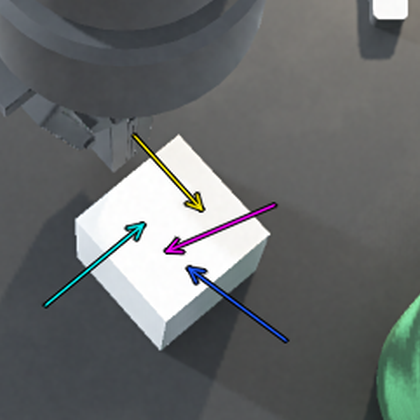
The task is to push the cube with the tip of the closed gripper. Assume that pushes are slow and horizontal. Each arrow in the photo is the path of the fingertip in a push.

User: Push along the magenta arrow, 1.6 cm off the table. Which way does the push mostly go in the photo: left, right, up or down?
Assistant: left

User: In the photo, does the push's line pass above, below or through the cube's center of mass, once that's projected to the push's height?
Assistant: Through it

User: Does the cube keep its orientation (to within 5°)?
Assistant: Yes
